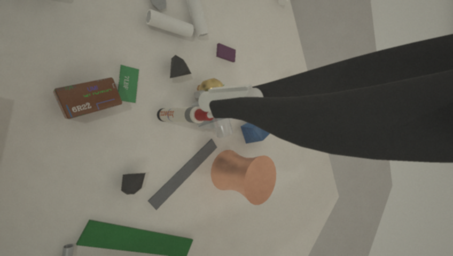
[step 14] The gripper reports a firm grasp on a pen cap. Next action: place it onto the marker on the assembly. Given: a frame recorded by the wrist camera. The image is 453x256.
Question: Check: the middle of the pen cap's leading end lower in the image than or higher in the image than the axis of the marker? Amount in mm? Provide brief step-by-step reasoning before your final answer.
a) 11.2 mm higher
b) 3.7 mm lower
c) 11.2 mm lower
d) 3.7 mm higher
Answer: Leading end at (206, 101), marker at (217, 114)
Gap along the axis ≈ 2.0 mm
Pushed straight on, it lands at (205, 101)
Its miss has a component of 13.4 px toward the top of the picture
Scale that way ≈ 1.2 px/mm
Offset = 13.4 / 1.2 = 11.2 mm
=> a

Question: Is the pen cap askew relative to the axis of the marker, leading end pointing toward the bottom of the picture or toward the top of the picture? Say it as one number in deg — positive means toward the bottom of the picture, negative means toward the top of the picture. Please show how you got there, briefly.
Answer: Leading end at (206, 101)
10 mm back along its center line: (214, 101)
If it were straight, that would be at (214, 101)
The difference has a component of 0.5 px toward the bottom of the picture
At about 1.3 px/mm, that's 0.5 / 1.3 = 0.4 mm
Its back end leans asin(0.4 / 10) = 2° that way, so its leading end points toward the top of the picture
=> -2

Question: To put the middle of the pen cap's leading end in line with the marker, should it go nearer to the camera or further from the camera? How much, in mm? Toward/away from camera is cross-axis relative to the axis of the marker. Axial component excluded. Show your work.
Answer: Leading end at (206, 101), marker at (217, 114)
Gap along the axis ≈ 2.0 mm
Pushed straight on, it lands at (205, 101)
Its miss has a component of 11.2 px nearer to the camera
Scale that way ≈ 0.96 px/mm
Offset = 11.2 / 0.96 = 11.7 mm
=> further, 11.7 mm

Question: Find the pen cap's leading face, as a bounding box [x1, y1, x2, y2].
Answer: [198, 91, 215, 111]

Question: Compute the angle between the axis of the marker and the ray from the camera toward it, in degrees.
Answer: 38 degrees

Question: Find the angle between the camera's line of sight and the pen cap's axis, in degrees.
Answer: 33 degrees
